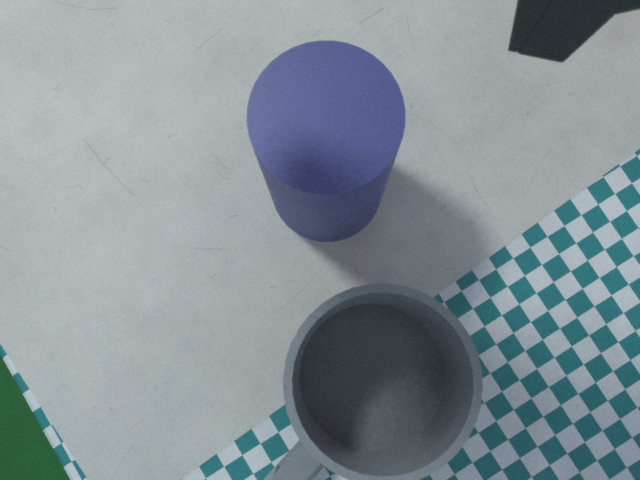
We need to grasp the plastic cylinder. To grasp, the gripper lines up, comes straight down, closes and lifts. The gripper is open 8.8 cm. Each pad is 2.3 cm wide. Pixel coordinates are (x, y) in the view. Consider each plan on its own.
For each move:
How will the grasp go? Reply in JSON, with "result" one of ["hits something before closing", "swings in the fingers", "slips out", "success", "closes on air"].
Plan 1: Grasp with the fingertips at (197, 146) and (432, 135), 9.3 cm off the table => {"result": "success"}
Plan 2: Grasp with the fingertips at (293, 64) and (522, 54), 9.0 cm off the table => {"result": "hits something before closing"}
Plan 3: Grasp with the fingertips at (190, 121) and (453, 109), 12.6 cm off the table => {"result": "closes on air"}
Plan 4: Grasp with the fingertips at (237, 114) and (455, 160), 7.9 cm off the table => {"result": "success"}
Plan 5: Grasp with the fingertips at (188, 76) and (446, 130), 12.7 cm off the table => {"result": "closes on air"}
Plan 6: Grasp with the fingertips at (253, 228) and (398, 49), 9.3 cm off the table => {"result": "success"}
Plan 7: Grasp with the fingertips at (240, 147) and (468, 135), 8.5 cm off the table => {"result": "success"}
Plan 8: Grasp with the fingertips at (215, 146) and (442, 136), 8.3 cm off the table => {"result": "success"}
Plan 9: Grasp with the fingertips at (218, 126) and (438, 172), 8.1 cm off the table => {"result": "success"}
